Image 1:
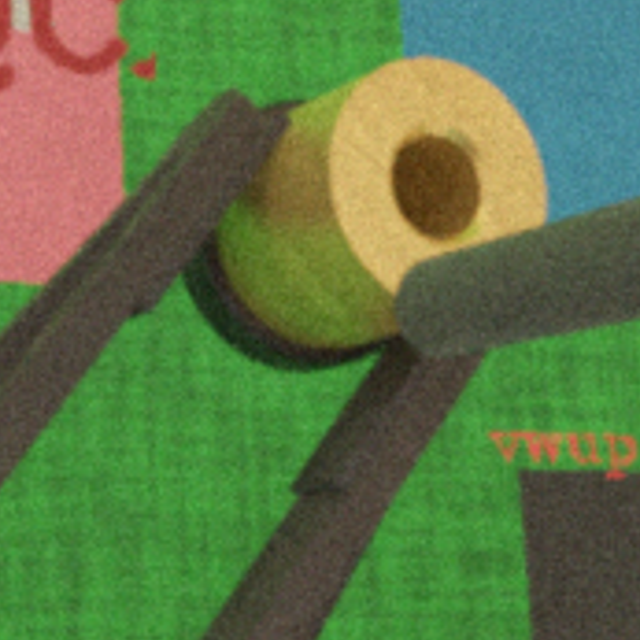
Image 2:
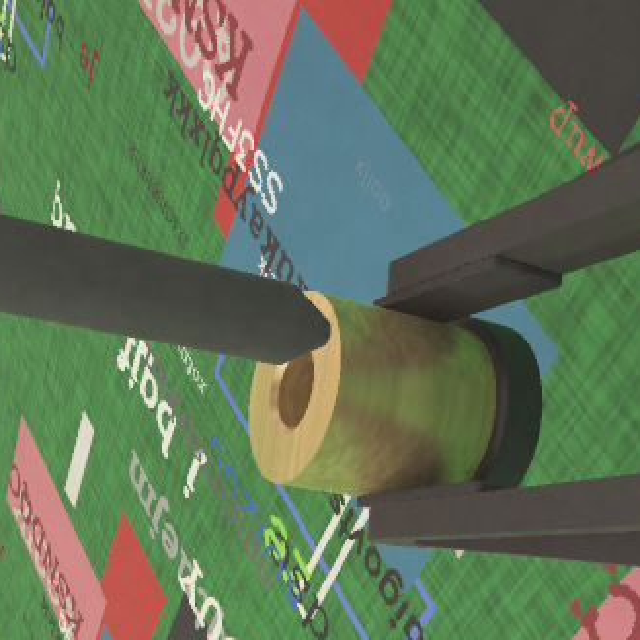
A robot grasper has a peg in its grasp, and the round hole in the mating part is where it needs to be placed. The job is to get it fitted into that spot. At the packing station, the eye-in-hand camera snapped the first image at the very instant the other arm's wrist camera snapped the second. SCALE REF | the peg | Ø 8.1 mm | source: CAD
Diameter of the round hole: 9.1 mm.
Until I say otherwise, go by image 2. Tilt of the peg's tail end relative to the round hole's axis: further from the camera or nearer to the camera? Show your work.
If it were straight, the peg would be seen about 63° from end-on
It's seen about 55° from end-on
Its tail end leans 63 - 55 = 8° nearer to the camera, so its tip points further from the camera
Answer: nearer

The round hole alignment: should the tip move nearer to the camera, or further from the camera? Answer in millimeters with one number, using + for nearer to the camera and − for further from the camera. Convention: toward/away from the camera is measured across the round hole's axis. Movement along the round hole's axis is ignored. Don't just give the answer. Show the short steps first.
Image 2: tip at [322, 332], round hole at [291, 387]
Image 1: tip at [413, 313], round hole at [441, 185]
Let g be the gap along the axis, d the offset away from image 2's camera, and s the offset downward in image 2
s ≈ -6.3 mm
In image 2 it looks -2.0 mm out along the axis: 0.9 g + 0.44 d + 0.01 s = -2.0
In image 1 it looks -5.8 mm out along the axis: 0.58 g + 0.79 d - 0.19 s = -5.8
Solving: g = 3.4 mm, d = -11.4 mm
Answer: -11.4

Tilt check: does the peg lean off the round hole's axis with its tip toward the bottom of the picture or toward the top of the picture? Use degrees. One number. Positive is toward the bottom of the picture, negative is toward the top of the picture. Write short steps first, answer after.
Tip at [322, 332]
30 mm back along its center line: [45, 273]
If it were straight, that would be at [32, 265]
The difference has a component of 6.3 px toward the bottom of the picture
At about 11.53 px/mm, that's 6.3 / 11.53 = 0.5 mm
Its tail end leans asin(0.5 / 30) = 1° that way, so its tip points toward the top of the picture
Answer: -1
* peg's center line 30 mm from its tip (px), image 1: [599, 268]
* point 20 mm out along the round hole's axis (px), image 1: [582, 131]
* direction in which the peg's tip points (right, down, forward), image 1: [-0.48, 0.02, 0.88]
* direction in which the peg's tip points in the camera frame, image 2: [0.81, 0.05, 0.58]
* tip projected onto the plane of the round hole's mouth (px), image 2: [351, 339]
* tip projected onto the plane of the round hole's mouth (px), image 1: [391, 320]
